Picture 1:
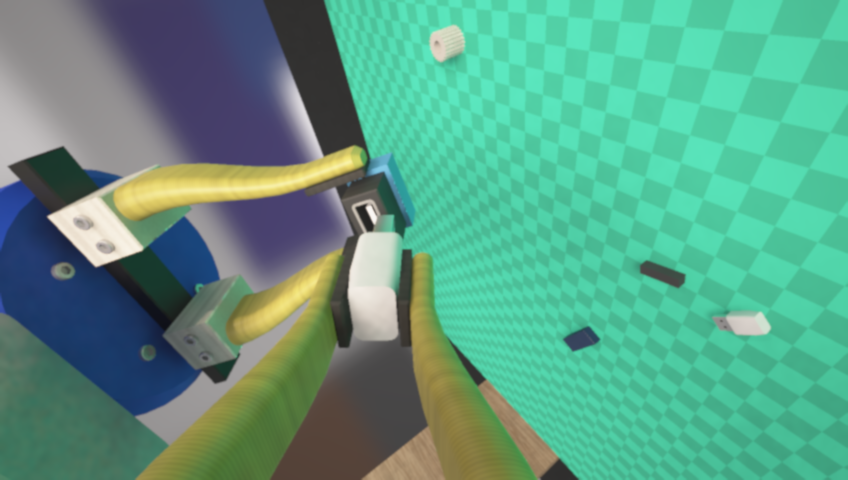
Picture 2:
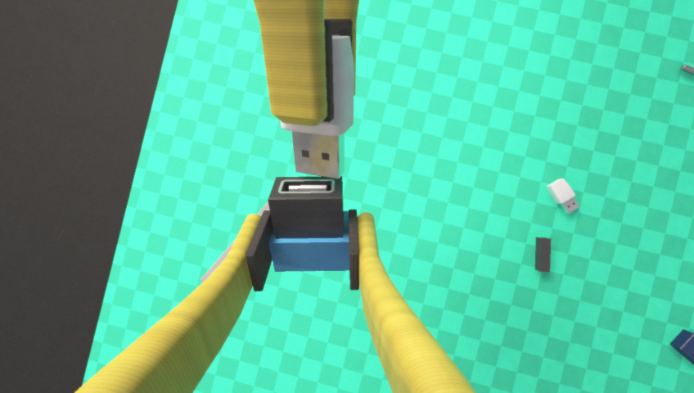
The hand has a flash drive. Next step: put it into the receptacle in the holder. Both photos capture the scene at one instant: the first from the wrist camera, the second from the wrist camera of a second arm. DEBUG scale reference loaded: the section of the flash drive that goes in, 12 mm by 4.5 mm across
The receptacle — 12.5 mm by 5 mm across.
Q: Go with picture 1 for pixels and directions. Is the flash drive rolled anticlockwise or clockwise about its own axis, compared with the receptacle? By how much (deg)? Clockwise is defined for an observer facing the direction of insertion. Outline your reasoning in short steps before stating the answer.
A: Across its leading end, its midline runs from (378,234) to (395,234)
Matched to the receptacle, that would run from (379,237) to (394,232)
So it's rolled about 19° clockwise
=> 19° clockwise

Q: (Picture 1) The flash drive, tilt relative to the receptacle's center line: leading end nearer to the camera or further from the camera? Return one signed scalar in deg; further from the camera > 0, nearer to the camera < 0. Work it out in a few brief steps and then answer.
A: If it were straight, the flash drive would be seen about 32° from end-on
It's seen about 31° from end-on
Its tail end leans 32 - 31 = 1° nearer to the camera, so its leading end points further from the camera
=> 1

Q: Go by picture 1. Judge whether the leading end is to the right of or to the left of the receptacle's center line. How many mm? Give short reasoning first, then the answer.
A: Leading end at (386,234), receptacle at (372,224)
Gap along the axis ≈ 2.1 mm
Pushed straight in, it lands at (387,230)
Its miss has a component of 17.0 px to the right
Scale that way ≈ 3.72 px/mm
Offset = 17.0 / 3.72 = 4.6 mm
=> 4.6 mm right

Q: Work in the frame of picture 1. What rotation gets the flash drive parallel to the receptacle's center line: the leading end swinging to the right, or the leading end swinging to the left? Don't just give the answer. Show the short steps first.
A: Leading end at (386,234)
30 mm back along its center line: (374,311)
If it were straight, that would be at (365,311)
The difference has a component of 8.4 px to the right
At about 5.05 px/mm, that's 8.4 / 5.05 = 1.7 mm
Its tail end leans asin(1.7 / 30) = 3° that way, so its leading end points to the left
=> right
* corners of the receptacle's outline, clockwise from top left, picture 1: (354,206), (371,201), (389,240), (373,245)
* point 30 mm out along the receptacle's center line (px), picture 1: (346,296)
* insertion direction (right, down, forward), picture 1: [0.06, -0.52, 0.85]
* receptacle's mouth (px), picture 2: (307,186)
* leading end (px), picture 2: (320,172)
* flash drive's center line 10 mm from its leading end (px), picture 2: (318,135)
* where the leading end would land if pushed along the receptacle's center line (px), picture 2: (320,179)
